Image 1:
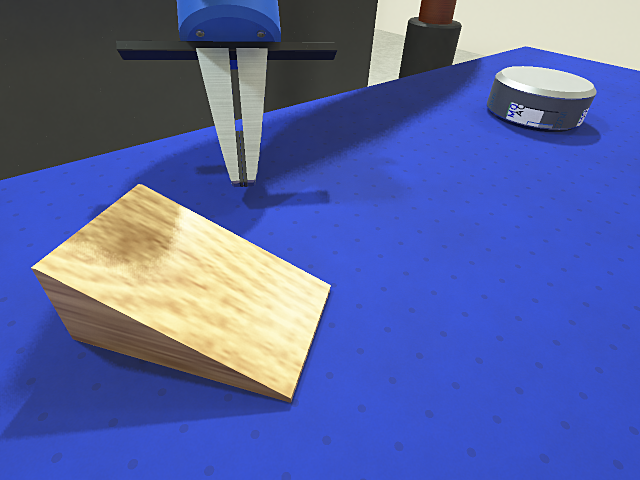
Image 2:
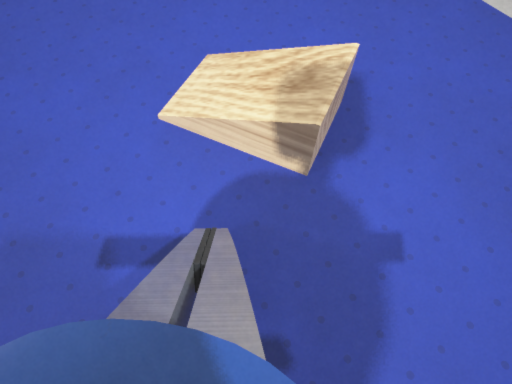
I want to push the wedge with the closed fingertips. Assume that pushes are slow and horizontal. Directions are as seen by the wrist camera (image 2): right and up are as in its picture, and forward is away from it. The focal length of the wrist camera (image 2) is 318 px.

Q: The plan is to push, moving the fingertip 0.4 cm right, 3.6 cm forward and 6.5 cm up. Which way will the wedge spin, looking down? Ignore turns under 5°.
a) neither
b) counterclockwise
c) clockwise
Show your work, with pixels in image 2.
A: The push goes from (212, 239) to (228, 107).
In image 2, it goes mostly up.
The center of mass is at (273, 100).
The push's line passes left of the center of mass.
Pushing up, left of the center of mass, turns it clockwise.
Answer: c

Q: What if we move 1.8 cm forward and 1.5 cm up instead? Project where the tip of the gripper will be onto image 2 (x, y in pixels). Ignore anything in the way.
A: (217, 202)

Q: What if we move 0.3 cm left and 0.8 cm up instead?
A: (206, 220)
